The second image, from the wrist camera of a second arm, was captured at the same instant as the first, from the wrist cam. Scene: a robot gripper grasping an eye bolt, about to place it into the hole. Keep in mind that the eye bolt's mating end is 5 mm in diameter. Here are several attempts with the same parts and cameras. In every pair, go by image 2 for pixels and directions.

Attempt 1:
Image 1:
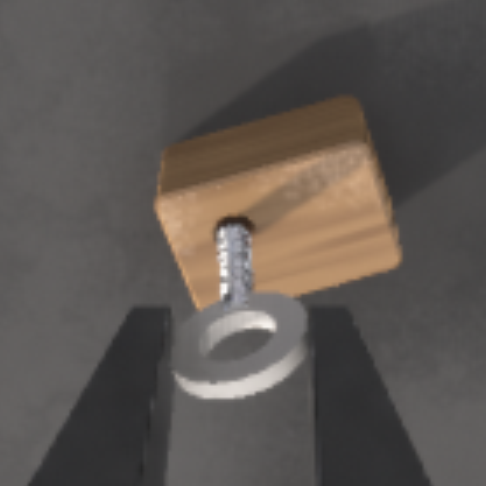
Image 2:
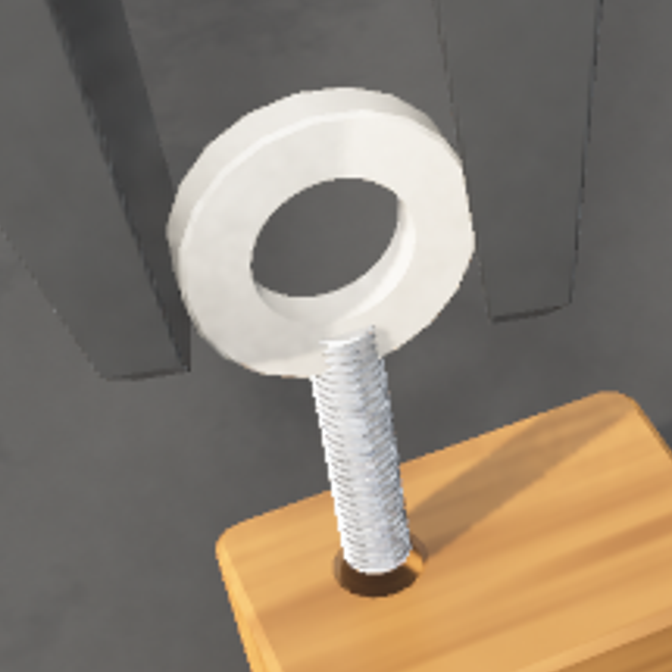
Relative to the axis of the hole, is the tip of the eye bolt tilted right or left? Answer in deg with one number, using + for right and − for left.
-2

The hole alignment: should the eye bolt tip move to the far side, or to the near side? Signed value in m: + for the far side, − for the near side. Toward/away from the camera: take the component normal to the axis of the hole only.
0.0000
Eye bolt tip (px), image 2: (377, 550)
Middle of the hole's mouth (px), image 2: (380, 562)

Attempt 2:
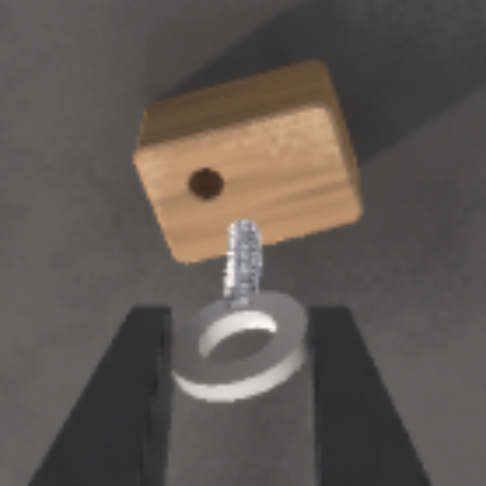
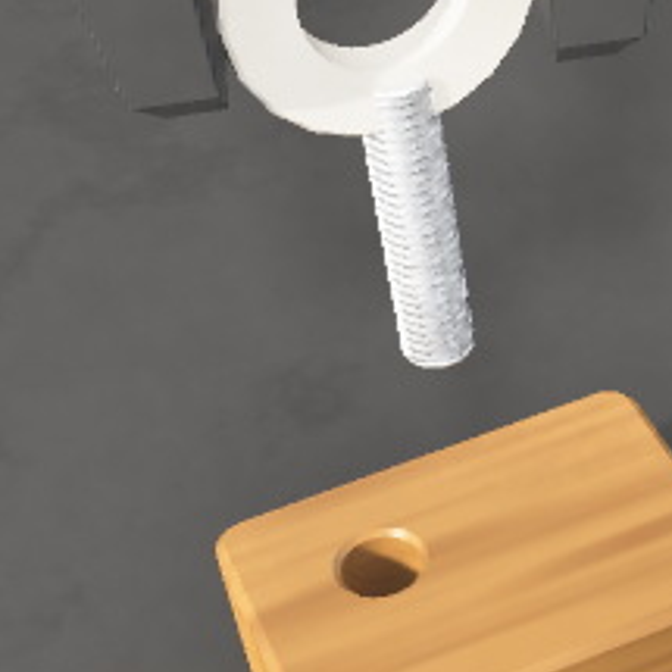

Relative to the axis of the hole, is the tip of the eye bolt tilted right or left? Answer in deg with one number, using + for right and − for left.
0

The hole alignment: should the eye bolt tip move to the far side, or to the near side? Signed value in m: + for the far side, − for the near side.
-0.0016
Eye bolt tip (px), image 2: (438, 345)
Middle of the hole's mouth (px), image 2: (380, 562)

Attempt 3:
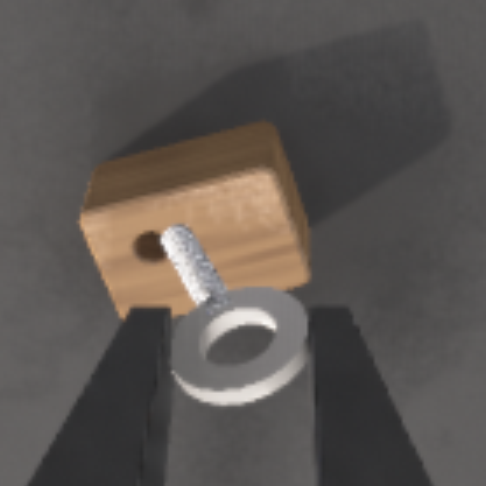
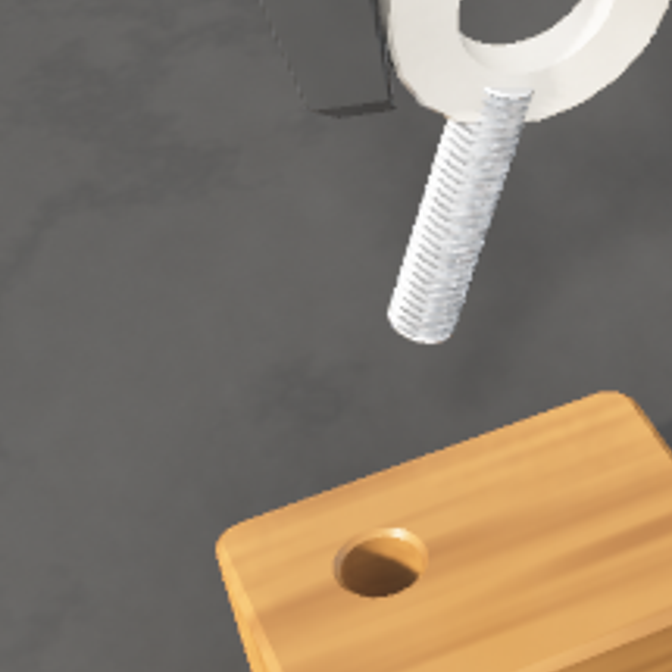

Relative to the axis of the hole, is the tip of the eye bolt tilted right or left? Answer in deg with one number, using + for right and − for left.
-21

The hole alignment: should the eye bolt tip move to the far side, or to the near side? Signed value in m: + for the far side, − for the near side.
-0.0100
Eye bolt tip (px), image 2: (420, 321)
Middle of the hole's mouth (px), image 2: (380, 562)

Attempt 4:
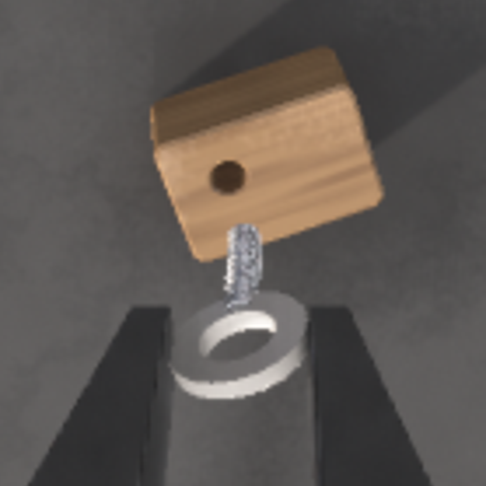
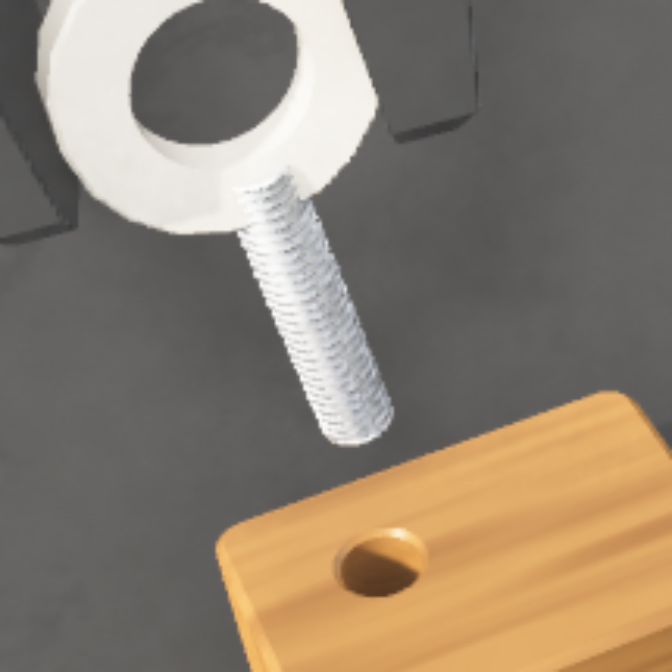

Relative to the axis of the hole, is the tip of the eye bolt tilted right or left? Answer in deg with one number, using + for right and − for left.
8

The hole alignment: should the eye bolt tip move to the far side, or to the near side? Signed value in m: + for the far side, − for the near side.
0.0019
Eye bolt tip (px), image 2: (358, 421)
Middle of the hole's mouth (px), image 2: (380, 562)

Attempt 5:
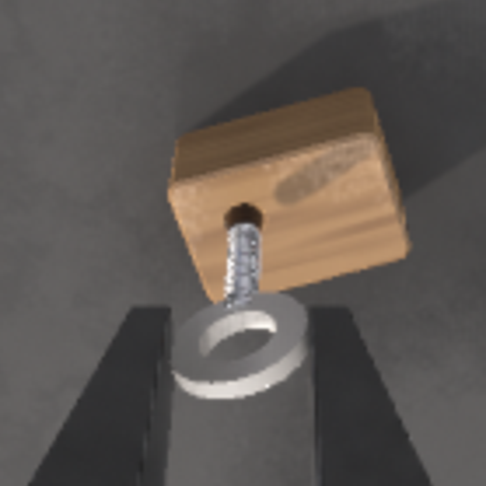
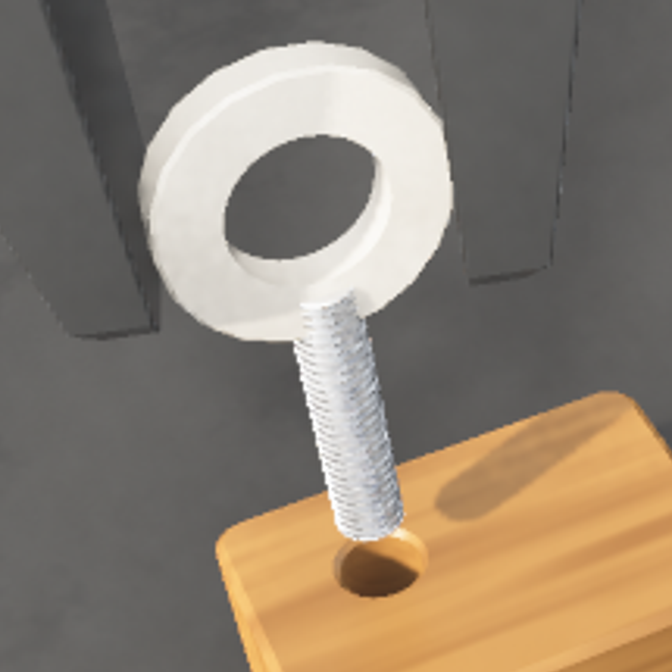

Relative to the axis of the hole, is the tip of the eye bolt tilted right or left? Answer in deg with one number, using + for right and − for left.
0

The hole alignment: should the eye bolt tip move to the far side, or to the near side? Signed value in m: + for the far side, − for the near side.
0.0000
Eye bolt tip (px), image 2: (370, 518)
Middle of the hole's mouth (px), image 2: (380, 562)
